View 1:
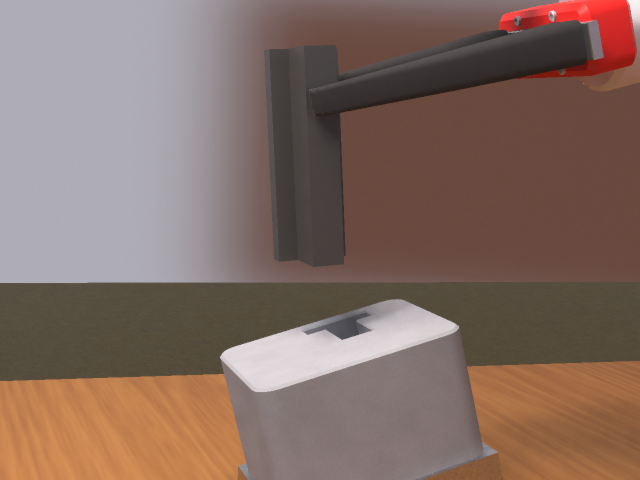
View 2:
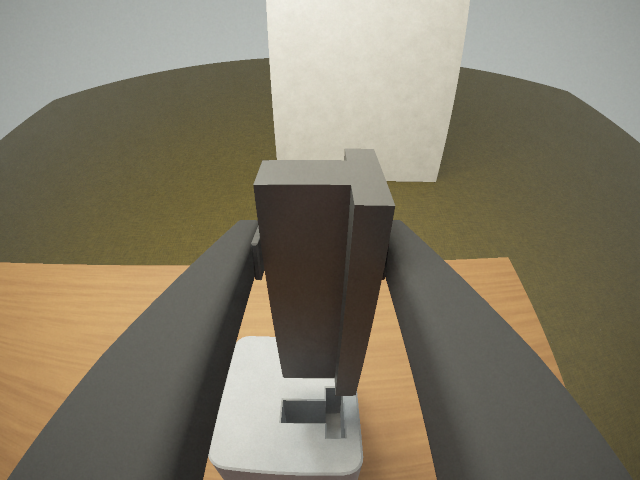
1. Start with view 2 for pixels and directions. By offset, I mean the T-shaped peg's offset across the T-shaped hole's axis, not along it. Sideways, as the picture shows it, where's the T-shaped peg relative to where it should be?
Too far right
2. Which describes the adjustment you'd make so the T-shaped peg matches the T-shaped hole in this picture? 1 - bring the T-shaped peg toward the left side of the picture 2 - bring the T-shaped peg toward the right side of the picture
1
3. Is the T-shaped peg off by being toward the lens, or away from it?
Away from the lens, 5.5 mm.
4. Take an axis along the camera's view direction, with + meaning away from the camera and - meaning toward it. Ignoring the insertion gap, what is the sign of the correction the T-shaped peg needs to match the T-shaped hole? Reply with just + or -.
-
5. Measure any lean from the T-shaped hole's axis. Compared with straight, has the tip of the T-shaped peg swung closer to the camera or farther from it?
farther
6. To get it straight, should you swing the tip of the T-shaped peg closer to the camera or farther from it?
closer
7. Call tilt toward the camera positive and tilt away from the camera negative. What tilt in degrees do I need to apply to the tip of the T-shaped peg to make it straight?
+11°
